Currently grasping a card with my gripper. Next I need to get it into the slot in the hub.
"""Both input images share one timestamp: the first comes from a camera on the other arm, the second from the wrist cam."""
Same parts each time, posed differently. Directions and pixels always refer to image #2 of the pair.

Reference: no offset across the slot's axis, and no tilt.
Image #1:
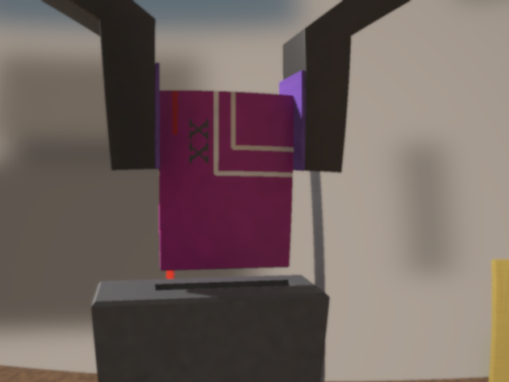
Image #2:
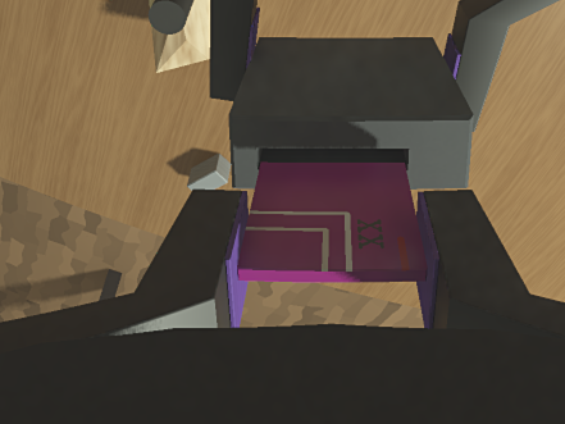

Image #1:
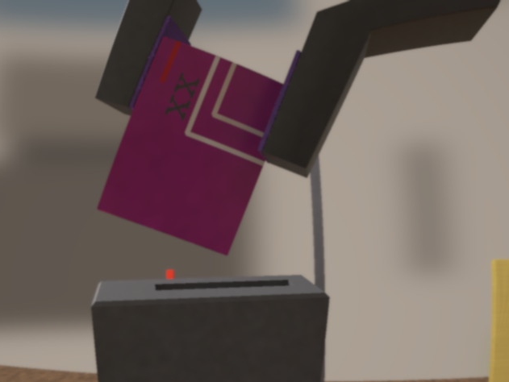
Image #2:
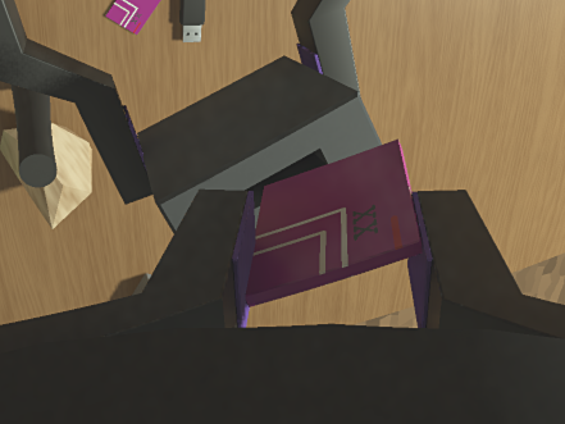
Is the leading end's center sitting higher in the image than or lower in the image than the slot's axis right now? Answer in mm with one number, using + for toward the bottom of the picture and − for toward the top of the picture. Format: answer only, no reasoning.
-7

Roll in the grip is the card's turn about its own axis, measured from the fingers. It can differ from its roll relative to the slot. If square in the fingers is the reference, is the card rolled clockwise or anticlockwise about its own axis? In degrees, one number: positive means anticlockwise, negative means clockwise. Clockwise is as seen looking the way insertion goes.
22

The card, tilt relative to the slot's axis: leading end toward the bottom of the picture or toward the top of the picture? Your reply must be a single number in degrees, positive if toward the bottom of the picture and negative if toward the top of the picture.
-9

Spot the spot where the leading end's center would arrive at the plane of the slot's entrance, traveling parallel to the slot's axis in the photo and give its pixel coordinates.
(313, 151)

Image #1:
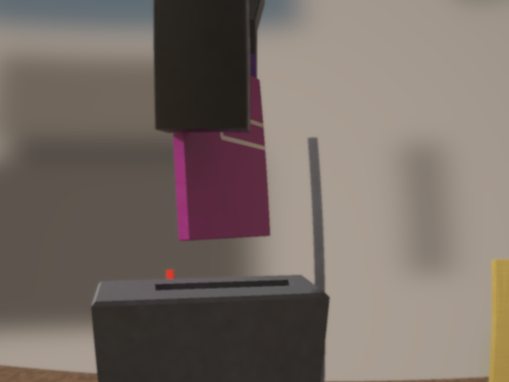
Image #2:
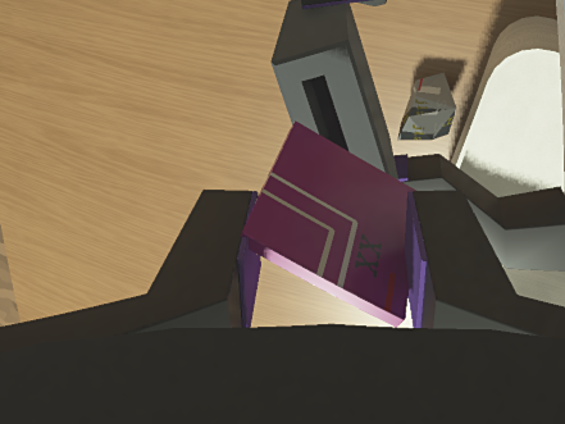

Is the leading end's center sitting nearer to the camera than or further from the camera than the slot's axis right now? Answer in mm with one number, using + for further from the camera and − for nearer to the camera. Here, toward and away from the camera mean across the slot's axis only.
-1

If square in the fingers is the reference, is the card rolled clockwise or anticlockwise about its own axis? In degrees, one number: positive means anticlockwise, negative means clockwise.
-30

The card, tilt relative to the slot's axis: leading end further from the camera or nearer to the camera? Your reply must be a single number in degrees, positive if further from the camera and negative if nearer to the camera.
-4

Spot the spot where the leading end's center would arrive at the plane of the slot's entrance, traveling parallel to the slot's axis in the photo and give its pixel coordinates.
(353, 138)

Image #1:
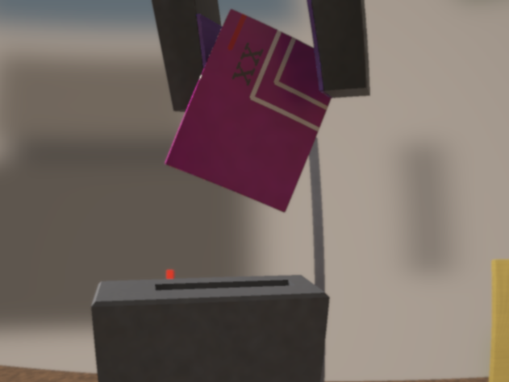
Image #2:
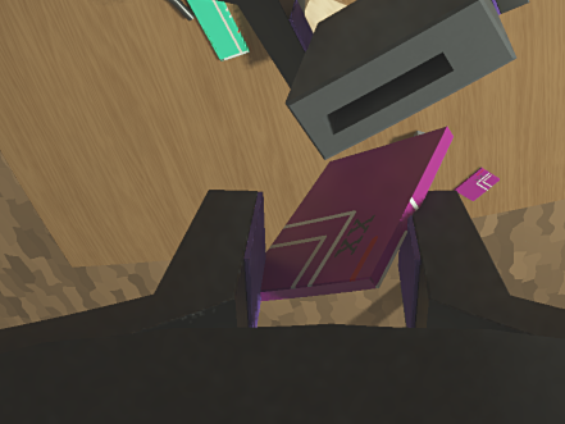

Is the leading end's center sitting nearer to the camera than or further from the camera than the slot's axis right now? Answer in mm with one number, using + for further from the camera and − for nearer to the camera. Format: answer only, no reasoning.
2

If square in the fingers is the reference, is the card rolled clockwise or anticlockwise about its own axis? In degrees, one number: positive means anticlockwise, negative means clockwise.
35

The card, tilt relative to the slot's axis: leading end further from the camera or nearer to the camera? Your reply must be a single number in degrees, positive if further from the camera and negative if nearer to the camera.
-13

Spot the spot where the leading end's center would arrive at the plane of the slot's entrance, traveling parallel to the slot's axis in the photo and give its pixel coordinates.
(391, 104)

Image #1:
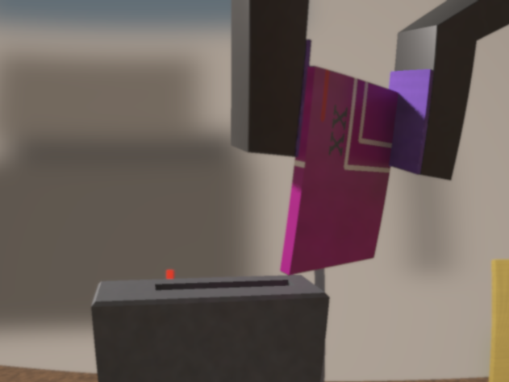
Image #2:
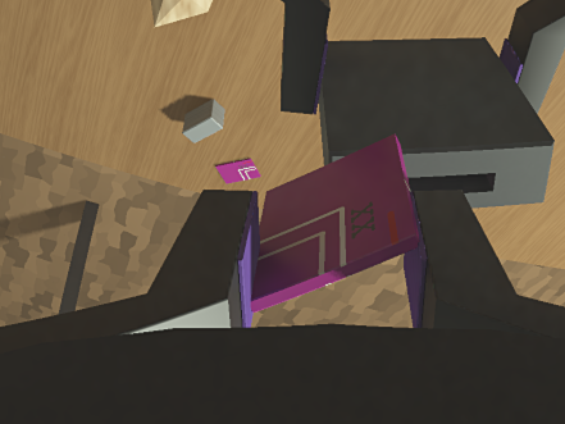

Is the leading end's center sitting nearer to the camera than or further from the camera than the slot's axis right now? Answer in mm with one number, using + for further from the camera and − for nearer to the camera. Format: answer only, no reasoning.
-12

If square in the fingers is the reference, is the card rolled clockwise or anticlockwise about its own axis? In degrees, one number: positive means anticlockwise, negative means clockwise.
27

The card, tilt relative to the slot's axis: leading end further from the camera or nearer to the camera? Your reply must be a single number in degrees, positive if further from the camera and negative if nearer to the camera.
8

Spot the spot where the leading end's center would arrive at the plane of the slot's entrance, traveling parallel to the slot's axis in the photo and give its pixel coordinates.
(330, 151)
